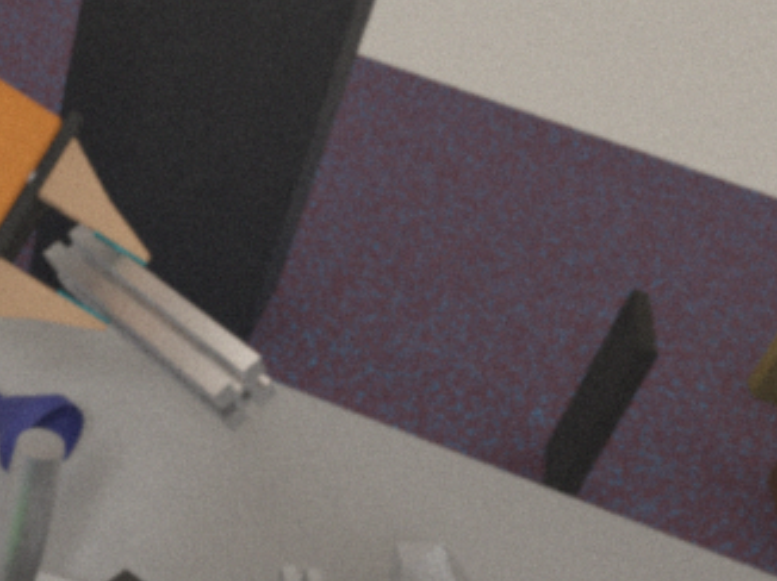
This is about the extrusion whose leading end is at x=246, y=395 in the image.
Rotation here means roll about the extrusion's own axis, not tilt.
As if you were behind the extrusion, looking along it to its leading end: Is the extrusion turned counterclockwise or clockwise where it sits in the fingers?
counterclockwise
